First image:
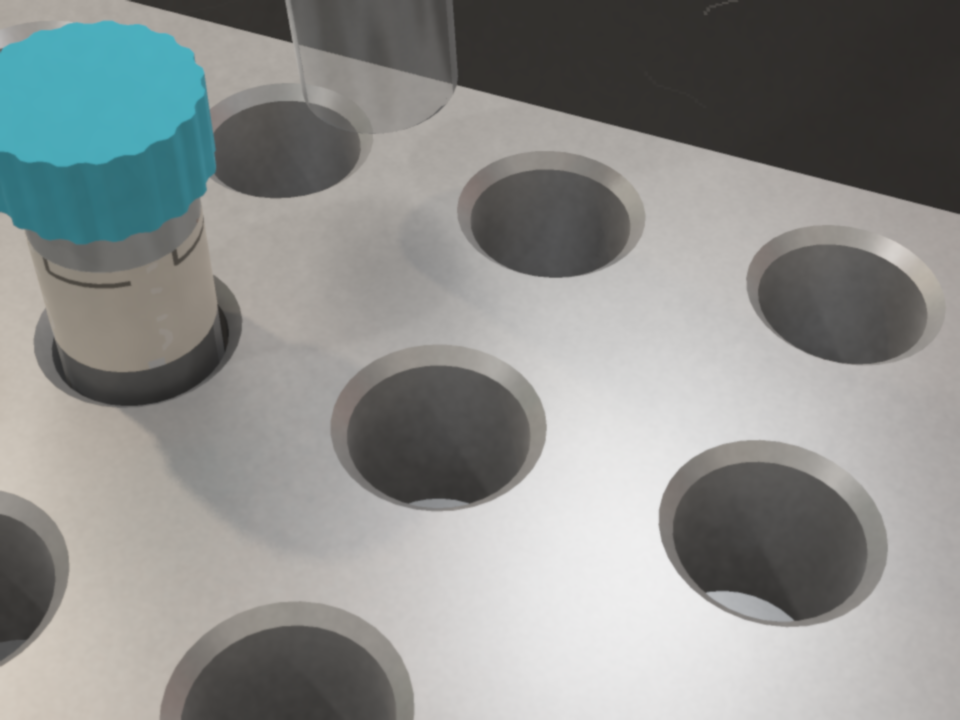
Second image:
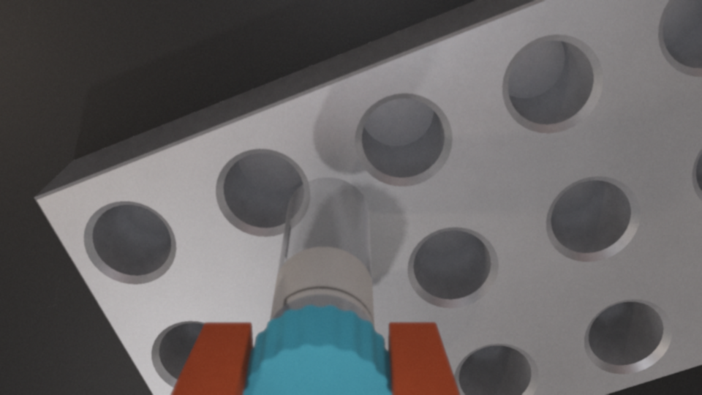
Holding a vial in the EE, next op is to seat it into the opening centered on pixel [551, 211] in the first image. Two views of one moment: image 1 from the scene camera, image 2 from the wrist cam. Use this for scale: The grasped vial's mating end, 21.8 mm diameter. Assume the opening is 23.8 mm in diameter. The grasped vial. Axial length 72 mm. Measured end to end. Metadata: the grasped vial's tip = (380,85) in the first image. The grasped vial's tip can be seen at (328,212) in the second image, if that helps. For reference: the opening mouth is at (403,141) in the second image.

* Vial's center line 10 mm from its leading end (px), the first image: (373,28)
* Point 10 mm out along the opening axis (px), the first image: (555,159)
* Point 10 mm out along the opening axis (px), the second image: (406,152)
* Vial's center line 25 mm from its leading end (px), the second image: (325,262)
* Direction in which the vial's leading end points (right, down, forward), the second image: [0.00, -0.46, 0.89]
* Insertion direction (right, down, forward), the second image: [0.00, -0.38, 0.93]
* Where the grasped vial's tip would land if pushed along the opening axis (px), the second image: (330,186)
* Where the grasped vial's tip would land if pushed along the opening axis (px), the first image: (383,189)

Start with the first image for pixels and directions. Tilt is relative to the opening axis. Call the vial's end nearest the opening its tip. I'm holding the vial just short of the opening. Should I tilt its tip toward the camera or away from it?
Toward the camera.

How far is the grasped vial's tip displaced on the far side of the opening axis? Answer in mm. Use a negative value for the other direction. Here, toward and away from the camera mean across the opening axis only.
4.0

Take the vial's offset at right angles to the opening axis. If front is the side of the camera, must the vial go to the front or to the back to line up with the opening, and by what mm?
To the front, 4.0 mm.

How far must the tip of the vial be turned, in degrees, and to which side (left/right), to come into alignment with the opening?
4 degrees, left

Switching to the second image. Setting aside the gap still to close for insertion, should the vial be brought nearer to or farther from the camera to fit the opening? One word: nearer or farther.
nearer

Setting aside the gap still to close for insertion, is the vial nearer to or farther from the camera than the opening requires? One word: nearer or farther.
farther
